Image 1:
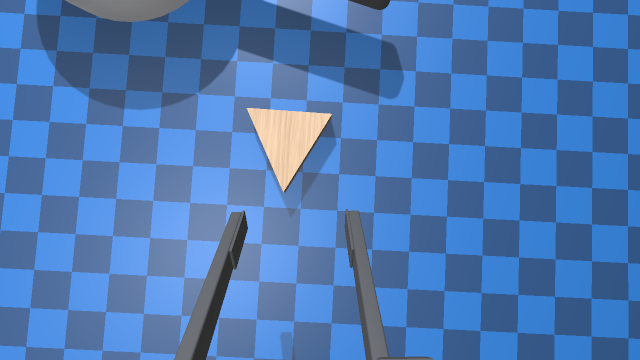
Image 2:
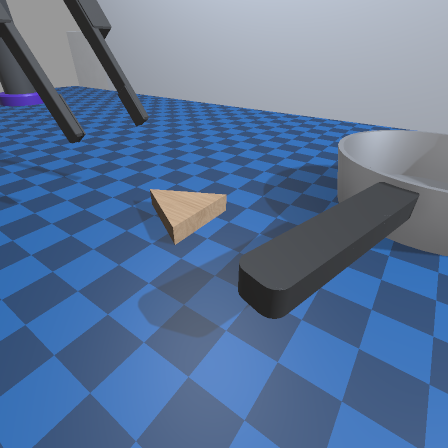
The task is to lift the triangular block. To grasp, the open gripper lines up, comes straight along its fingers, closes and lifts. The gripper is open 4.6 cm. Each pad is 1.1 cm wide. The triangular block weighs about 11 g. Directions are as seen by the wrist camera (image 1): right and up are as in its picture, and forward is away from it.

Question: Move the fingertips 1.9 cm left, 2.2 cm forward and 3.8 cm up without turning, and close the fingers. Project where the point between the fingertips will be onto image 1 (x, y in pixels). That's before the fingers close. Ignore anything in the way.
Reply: (263, 142)

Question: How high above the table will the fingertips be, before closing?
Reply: 3.7 cm

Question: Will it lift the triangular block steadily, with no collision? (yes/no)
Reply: no
